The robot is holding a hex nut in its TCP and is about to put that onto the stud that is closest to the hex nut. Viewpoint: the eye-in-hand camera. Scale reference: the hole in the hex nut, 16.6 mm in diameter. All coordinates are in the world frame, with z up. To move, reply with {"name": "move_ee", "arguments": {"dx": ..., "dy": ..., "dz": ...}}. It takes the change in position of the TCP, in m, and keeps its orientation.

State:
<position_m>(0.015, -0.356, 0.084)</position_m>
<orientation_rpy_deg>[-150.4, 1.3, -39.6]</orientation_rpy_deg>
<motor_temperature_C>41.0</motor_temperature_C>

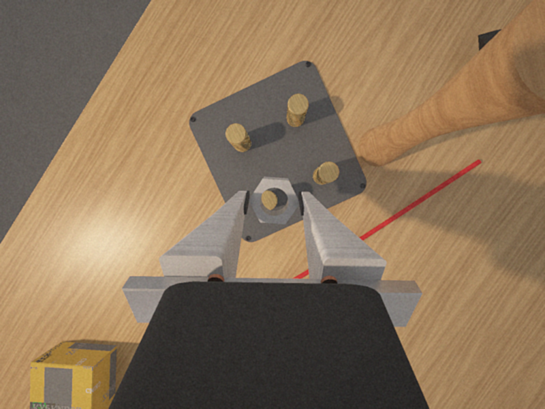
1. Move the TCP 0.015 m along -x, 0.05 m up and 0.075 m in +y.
{"name": "move_ee", "arguments": {"dx": -0.015, "dy": 0.075, "dz": 0.050}}
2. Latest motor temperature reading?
41.0 C
